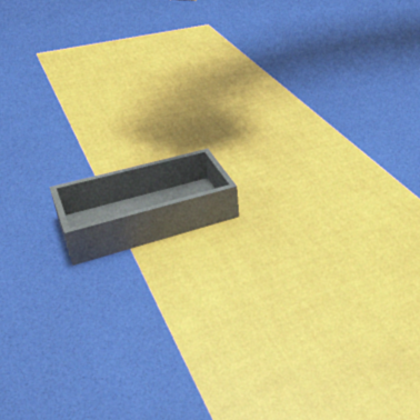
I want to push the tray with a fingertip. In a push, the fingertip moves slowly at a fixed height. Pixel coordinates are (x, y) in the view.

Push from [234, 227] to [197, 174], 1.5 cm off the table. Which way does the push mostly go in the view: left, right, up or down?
up

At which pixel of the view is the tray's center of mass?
[146, 206]

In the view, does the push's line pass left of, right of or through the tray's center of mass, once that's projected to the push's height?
Right of it

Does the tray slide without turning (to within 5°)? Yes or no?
No
